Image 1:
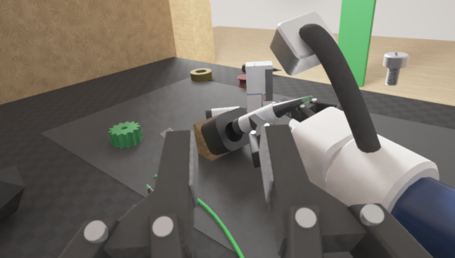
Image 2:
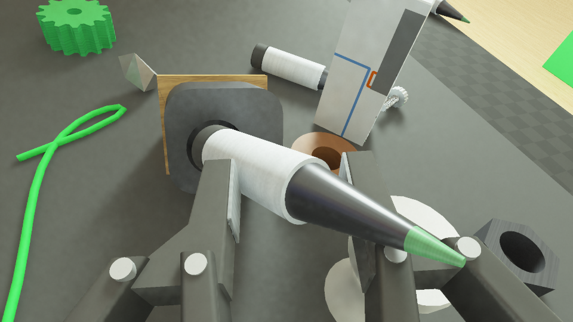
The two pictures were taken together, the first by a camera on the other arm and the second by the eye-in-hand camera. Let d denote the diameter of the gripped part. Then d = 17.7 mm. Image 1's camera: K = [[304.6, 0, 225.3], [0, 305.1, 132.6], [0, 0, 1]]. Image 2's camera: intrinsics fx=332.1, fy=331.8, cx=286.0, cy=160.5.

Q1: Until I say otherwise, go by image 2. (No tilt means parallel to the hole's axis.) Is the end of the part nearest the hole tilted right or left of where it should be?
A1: left
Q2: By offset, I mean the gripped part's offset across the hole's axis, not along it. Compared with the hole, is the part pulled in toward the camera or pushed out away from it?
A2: Pulled in
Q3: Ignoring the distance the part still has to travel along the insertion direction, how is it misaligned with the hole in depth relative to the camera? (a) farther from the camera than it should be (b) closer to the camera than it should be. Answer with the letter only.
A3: b
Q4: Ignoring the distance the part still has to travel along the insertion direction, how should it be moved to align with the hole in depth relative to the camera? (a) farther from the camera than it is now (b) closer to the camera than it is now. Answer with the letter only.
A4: a
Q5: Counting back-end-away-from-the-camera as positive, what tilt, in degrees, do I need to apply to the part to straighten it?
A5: -8 degrees
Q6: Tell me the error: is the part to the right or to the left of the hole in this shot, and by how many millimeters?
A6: To the left, 1 millimeter
